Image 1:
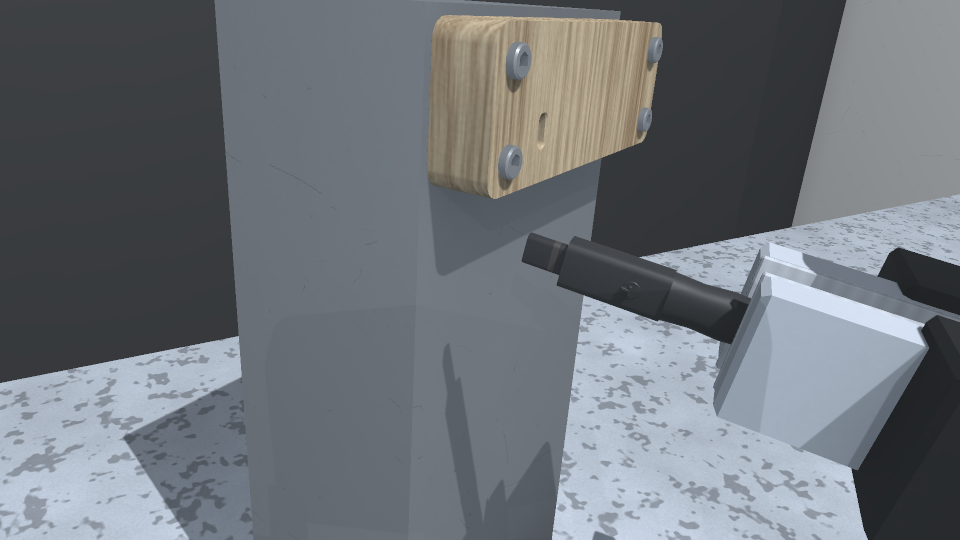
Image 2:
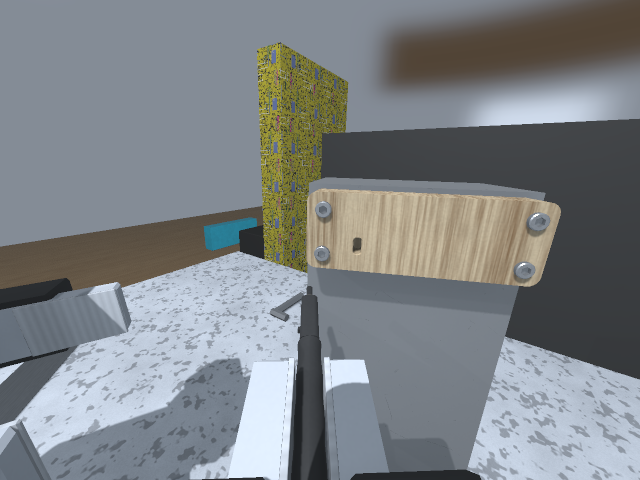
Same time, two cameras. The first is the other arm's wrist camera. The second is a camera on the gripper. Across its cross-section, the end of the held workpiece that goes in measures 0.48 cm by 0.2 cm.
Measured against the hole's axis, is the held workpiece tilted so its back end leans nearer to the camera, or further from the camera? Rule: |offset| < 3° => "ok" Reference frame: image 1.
Further

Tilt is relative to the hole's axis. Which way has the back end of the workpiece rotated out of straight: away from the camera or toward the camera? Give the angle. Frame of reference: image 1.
Away from the camera, 14°

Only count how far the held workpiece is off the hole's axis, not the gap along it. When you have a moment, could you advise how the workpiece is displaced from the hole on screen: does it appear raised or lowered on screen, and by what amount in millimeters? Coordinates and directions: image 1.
Lowered, 18 mm

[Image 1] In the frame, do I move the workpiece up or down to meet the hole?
up

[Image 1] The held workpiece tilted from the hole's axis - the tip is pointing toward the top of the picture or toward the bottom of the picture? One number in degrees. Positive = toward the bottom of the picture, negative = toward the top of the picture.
-6

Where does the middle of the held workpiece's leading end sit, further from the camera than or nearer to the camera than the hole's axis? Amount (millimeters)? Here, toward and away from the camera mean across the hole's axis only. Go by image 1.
Nearer, 10 mm

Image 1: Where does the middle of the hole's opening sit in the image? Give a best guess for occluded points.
[542, 131]

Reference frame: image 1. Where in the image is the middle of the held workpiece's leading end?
[526, 247]

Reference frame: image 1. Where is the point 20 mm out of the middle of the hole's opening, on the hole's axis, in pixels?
[659, 150]

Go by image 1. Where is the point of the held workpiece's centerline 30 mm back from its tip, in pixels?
[721, 314]

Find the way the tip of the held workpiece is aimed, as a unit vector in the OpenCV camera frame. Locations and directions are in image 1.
[-0.91, -0.33, 0.24]

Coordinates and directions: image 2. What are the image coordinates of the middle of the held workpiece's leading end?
[309, 291]

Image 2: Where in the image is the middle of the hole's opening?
[357, 246]

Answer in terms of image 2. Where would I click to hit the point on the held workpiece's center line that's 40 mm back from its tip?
[309, 424]

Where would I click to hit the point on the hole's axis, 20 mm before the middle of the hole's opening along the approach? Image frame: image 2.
[355, 270]

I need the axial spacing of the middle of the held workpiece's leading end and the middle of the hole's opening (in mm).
6 mm

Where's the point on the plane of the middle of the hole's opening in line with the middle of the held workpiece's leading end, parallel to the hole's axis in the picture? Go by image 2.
[313, 283]

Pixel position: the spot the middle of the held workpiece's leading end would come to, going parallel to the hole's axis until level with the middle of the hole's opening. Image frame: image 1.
[491, 238]
